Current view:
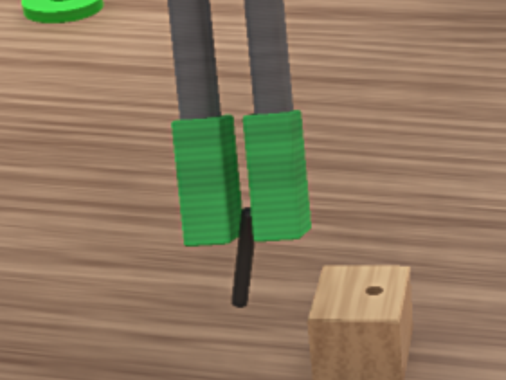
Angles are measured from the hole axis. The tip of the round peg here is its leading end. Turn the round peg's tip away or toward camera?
toward
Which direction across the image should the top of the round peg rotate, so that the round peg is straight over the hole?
Left
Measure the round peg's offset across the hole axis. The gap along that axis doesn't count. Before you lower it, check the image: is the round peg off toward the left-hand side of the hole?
Yes
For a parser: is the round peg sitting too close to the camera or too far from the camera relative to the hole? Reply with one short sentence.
It is too close to the camera.
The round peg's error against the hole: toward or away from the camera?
Toward
